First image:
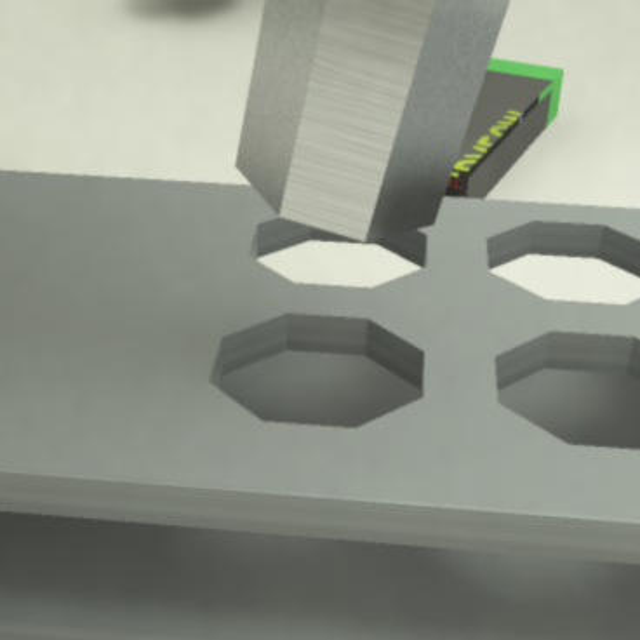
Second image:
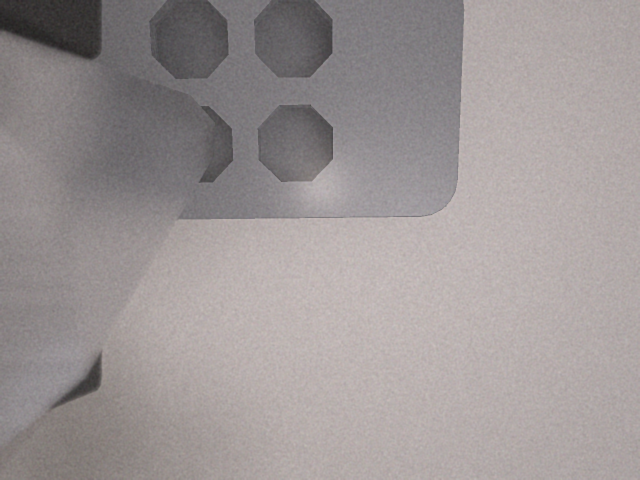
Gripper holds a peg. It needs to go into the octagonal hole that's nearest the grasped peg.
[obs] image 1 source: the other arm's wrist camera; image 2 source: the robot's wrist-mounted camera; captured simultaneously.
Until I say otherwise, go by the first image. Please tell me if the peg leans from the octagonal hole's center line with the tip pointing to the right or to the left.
Left

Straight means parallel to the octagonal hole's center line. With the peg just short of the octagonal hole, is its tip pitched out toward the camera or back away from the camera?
Back away from the camera
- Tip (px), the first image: (342, 173)
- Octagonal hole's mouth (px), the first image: (318, 366)
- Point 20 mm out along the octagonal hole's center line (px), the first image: (323, 232)
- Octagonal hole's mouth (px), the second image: (195, 144)
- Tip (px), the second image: (172, 135)
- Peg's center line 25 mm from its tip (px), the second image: (157, 141)
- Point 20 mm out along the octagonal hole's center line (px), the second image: (176, 138)
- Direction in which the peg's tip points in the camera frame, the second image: [-0.19, -0.31, 0.93]
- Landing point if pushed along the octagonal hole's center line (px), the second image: (200, 145)
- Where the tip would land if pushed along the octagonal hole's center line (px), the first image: (333, 367)

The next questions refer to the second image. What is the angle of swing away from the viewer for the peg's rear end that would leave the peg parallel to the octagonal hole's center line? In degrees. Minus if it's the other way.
14

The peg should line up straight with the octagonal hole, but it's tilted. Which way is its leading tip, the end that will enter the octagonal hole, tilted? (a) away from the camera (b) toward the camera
a
